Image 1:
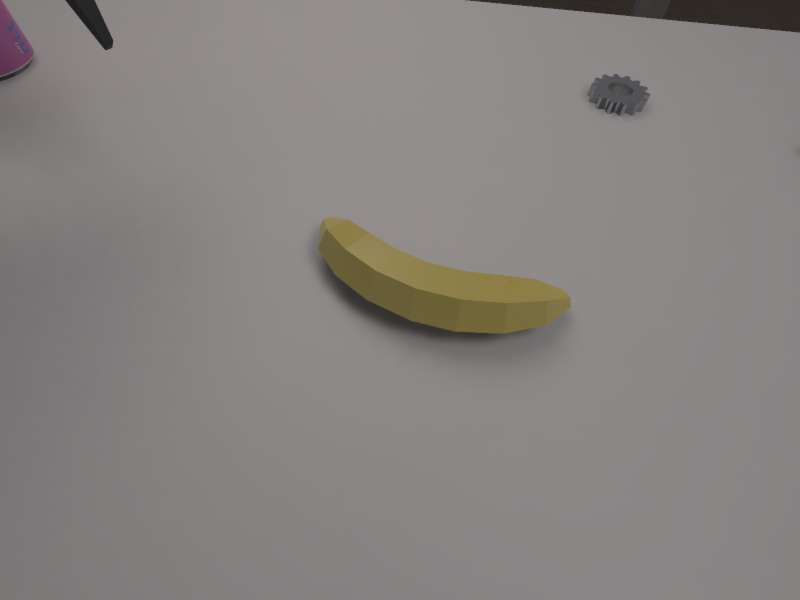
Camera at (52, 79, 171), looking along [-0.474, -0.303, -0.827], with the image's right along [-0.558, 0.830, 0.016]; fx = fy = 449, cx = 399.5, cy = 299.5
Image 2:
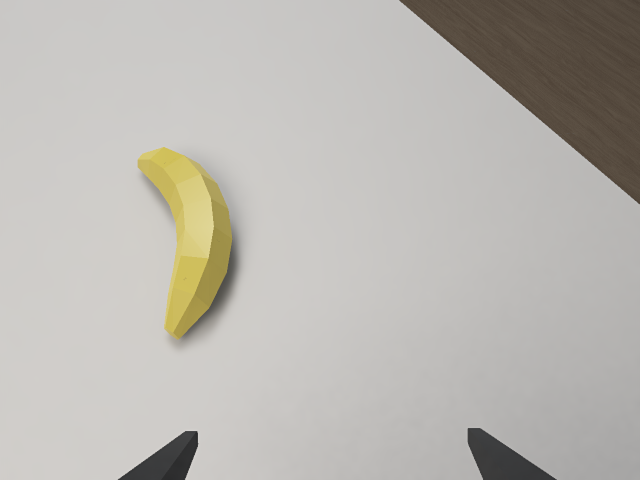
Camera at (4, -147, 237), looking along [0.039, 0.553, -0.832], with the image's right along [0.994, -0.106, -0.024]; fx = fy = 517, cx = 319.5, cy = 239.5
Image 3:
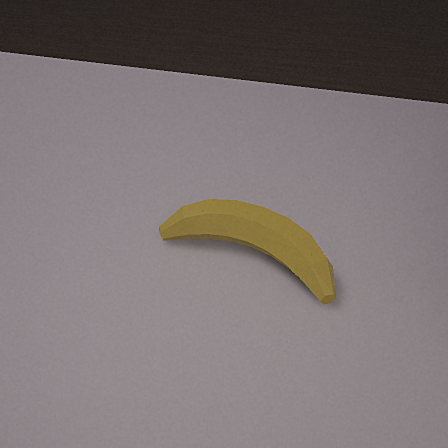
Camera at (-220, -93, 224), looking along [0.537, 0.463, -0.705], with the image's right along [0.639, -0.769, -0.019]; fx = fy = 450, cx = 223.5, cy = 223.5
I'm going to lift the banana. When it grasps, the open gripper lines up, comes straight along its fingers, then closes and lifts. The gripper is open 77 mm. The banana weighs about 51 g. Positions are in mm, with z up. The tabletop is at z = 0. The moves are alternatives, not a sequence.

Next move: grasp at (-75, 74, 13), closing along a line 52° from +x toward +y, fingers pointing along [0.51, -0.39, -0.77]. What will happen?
It slips out of the fingers as they lift.

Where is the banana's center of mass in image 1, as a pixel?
(425, 283)

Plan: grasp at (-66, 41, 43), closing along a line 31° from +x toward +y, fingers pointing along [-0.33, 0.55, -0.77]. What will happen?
The fingers miss it, and close on air.

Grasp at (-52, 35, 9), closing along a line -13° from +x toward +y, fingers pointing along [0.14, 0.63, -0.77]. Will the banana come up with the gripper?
Yes

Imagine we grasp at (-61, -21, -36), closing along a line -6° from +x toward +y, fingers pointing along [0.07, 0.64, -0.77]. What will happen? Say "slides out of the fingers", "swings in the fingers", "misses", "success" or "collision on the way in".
collision on the way in
